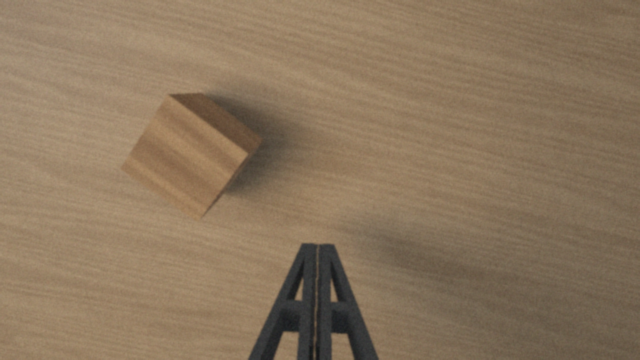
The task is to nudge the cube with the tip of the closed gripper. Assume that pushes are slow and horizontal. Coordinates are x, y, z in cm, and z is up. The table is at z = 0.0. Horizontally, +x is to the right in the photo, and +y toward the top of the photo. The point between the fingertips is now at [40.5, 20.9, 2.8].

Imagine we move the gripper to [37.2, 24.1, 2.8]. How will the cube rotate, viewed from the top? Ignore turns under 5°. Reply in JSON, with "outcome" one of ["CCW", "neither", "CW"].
{"outcome": "CCW"}
